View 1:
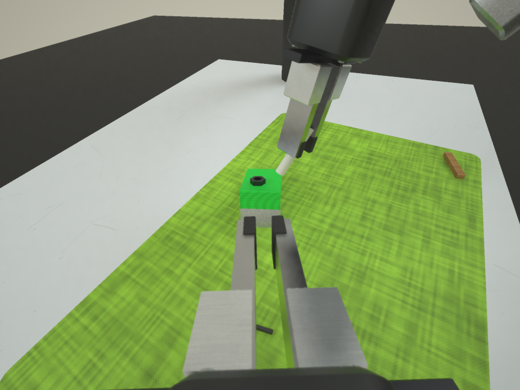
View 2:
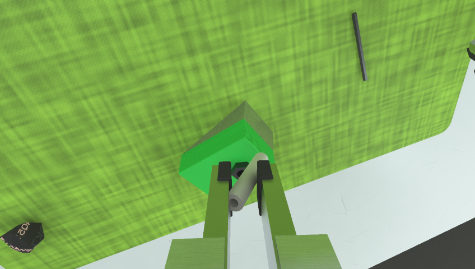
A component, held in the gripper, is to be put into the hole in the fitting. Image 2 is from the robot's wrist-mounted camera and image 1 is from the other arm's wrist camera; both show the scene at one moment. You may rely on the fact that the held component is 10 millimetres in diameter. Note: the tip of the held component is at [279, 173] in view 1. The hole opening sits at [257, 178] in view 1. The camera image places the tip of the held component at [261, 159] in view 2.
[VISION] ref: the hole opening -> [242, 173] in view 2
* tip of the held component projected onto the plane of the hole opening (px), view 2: [258, 137]
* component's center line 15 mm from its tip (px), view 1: [287, 161]
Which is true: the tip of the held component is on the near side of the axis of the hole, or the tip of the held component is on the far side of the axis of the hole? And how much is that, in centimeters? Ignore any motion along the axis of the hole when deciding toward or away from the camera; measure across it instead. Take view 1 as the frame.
3.54 cm to the near side
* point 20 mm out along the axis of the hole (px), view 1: [257, 163]
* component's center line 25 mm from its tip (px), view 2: [251, 175]
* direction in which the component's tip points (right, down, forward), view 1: [-0.49, 0.78, 0.38]
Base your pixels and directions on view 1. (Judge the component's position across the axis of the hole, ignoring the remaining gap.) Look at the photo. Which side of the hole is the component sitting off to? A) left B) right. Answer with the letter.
B
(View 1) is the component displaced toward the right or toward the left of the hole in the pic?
toward the right
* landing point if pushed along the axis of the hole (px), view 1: [279, 191]
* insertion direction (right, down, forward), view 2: [-0.02, -0.67, 0.74]
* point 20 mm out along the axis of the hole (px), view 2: [243, 193]
